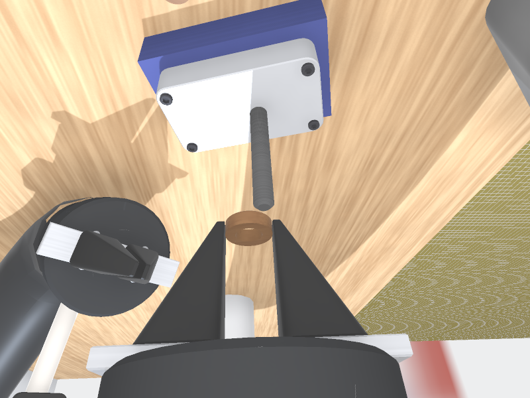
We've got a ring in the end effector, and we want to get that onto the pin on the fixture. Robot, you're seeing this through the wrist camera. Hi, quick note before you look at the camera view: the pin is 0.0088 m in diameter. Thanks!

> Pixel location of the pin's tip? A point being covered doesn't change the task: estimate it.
[264, 207]

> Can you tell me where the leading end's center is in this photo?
[248, 222]

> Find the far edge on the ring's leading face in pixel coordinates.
[249, 234]

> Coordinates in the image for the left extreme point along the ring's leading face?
[225, 223]

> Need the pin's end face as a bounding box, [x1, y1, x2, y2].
[257, 204, 270, 211]

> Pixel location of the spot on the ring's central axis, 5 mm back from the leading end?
[249, 234]

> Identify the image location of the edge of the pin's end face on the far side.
[264, 211]

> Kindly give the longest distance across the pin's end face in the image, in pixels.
13 px

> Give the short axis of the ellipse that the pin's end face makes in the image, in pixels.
7 px

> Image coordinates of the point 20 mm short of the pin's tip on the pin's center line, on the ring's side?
[266, 251]

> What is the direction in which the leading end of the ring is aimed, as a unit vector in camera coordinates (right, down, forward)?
[-0.04, -0.82, 0.56]

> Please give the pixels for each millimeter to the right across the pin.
2.4

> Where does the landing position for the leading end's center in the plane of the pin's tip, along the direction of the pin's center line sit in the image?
[248, 198]

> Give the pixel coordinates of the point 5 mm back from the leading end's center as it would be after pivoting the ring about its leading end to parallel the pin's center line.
[249, 234]

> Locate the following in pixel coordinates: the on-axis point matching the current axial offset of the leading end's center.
[265, 230]

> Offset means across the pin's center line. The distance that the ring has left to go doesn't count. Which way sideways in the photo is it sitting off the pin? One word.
left

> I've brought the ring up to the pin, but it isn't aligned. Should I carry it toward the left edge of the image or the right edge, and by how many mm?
The right edge, 6.3 mm

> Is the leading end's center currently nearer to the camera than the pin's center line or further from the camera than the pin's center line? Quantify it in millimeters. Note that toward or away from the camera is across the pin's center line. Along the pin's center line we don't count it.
nearer, 6.6 mm
